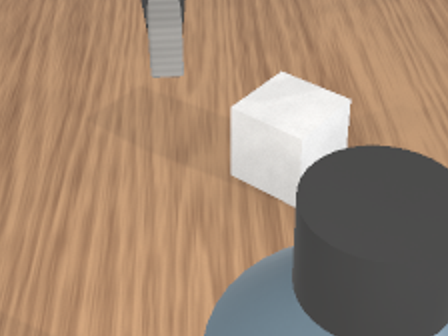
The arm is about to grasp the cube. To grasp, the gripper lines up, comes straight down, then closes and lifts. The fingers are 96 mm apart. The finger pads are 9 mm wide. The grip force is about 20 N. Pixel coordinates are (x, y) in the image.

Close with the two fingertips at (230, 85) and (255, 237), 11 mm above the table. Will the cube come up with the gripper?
No
